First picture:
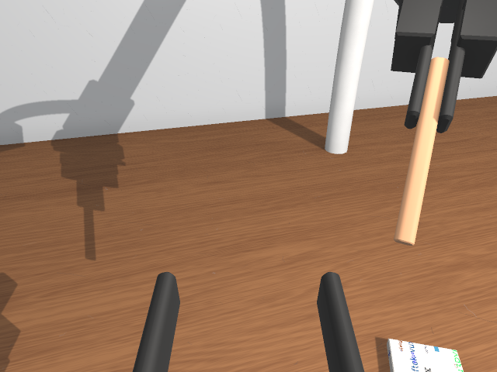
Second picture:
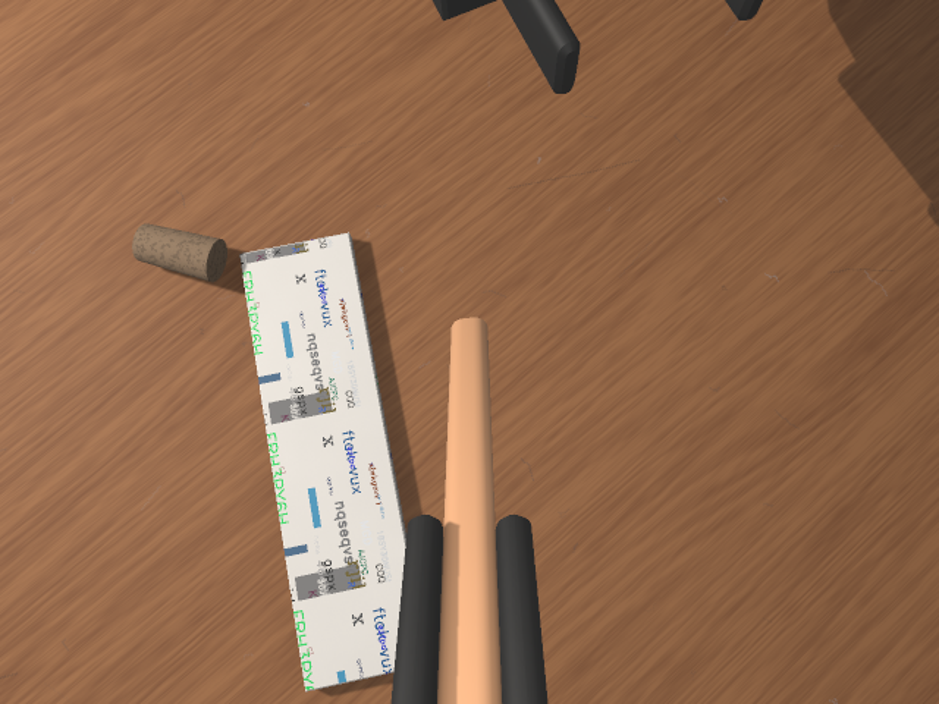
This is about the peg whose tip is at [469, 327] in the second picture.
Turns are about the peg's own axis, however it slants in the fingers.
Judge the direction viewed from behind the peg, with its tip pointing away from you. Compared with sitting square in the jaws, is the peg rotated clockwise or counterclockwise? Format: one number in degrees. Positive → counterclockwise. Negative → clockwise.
7.0
